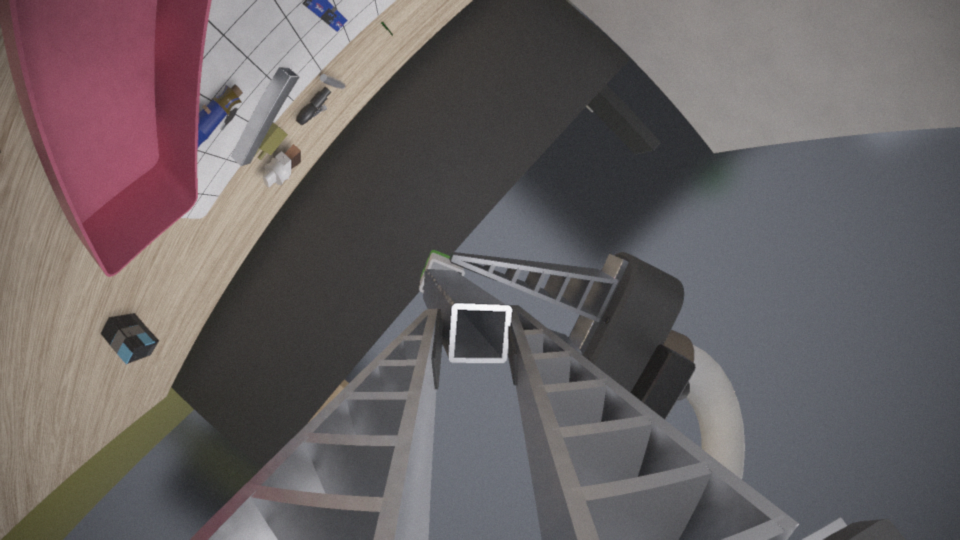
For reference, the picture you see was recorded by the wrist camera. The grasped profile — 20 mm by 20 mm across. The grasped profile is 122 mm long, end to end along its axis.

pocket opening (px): [441, 281]
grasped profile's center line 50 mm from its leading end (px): [450, 298]
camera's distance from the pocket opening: 25.9 cm
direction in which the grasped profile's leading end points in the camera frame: [-0.21, -0.09, 0.97]

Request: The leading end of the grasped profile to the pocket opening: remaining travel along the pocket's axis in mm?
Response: Hard to tell when looking along the axis: probably 0 to 15 mm. A look from the side would help.
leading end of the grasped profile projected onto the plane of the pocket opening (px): [439, 281]
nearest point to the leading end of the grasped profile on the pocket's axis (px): [442, 284]
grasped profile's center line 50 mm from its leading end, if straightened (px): [441, 311]

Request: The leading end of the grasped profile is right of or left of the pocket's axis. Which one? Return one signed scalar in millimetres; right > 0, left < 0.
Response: -1.8

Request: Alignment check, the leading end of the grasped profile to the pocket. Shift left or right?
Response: right

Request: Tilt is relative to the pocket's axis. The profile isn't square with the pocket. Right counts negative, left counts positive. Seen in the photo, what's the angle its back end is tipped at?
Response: -5°

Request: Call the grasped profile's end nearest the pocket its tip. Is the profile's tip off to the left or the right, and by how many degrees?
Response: The left, 5°

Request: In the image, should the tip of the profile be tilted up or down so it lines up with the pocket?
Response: up

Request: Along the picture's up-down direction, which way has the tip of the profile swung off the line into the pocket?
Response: Downward

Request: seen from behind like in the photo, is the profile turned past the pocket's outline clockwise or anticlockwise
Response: anticlockwise

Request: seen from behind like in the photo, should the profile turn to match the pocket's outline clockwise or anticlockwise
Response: clockwise

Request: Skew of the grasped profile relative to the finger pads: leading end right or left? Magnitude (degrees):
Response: left, 10°

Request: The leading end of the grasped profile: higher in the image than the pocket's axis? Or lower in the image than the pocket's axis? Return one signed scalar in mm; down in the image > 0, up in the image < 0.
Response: +0.3

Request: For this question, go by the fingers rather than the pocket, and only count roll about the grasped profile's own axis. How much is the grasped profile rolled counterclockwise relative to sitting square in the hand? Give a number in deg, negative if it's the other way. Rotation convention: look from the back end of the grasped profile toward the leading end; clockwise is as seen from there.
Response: -7
